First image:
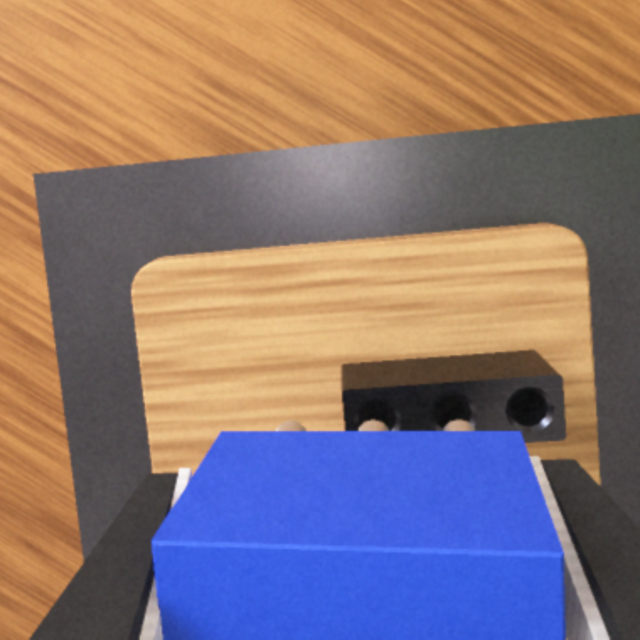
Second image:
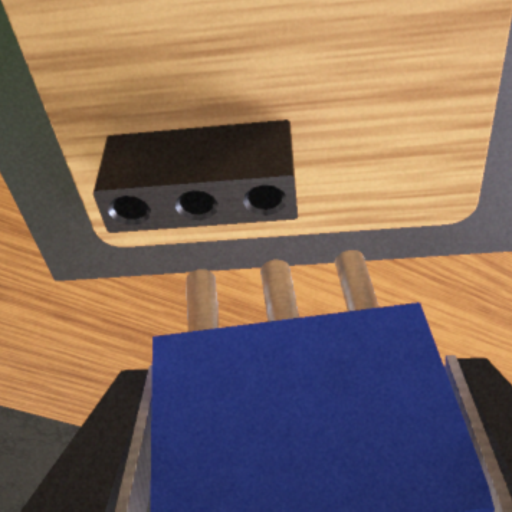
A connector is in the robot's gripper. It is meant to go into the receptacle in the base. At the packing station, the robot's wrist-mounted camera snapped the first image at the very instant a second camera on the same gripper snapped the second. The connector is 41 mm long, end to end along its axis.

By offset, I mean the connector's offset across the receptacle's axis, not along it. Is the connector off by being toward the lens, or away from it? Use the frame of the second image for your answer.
Away from the lens, 1 mm.

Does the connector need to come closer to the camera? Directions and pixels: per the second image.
Yes.

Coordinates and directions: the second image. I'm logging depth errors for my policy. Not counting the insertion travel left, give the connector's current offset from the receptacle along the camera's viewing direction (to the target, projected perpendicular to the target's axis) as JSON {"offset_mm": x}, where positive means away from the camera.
{"offset_mm": 1}

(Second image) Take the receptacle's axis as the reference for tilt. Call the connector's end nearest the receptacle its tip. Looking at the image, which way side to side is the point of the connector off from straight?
Left

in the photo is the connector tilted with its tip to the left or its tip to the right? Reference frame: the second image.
left

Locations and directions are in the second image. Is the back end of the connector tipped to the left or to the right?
right

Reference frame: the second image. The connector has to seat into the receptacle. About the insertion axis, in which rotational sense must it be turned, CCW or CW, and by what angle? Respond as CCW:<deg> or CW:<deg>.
CCW:2

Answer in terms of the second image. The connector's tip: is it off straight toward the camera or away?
Away, by 2°.

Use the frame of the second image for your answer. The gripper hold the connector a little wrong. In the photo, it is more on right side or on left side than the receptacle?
Right side
